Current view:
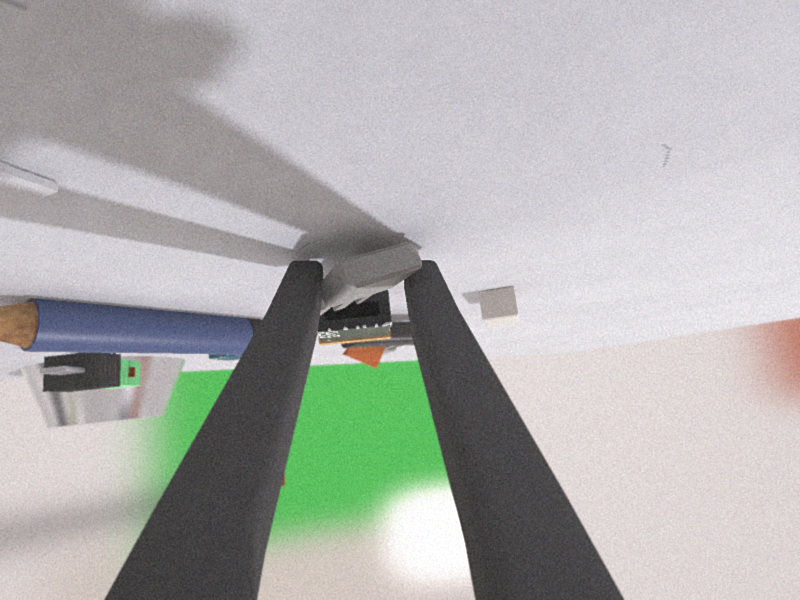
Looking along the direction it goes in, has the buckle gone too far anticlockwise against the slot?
Yes
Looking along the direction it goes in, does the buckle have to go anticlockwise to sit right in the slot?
No
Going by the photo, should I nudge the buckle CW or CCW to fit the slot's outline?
Nudge it 16° CW.
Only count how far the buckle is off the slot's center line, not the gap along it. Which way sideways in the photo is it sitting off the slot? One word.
left
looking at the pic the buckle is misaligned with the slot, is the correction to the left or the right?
to the right
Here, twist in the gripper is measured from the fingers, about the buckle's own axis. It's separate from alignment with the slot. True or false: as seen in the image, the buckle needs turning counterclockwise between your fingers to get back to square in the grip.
False
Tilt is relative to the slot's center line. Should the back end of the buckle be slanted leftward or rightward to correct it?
It should be slanted leftward.
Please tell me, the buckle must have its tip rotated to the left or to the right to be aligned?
To the right.
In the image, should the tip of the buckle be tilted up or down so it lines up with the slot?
up
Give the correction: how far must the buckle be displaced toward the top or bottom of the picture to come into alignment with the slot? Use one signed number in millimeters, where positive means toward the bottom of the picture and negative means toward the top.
+1 mm
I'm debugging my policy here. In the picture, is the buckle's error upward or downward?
Upward
